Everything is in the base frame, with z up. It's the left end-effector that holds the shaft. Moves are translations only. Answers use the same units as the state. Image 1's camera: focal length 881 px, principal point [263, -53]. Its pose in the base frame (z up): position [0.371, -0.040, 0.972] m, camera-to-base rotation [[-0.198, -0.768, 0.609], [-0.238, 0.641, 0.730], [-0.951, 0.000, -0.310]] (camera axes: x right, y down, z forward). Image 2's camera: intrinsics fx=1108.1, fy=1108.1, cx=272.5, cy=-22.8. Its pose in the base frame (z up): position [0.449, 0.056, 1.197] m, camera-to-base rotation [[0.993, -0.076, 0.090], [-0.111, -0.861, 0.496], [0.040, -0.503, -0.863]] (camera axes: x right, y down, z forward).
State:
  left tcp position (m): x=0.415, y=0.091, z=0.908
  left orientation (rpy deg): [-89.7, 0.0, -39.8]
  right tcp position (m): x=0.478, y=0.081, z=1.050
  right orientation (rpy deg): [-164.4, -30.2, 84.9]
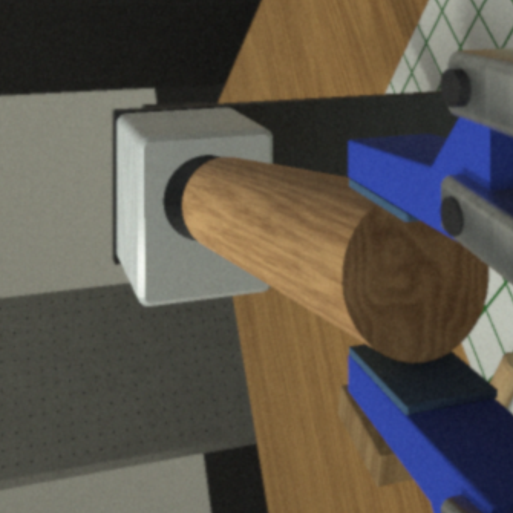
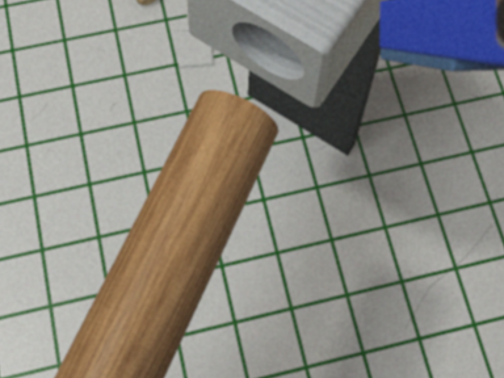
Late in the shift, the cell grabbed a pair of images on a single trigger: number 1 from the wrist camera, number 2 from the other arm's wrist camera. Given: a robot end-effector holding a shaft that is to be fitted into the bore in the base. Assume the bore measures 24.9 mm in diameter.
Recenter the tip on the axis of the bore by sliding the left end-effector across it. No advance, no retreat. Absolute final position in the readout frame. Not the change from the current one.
x=0.412, y=0.093, z=0.909
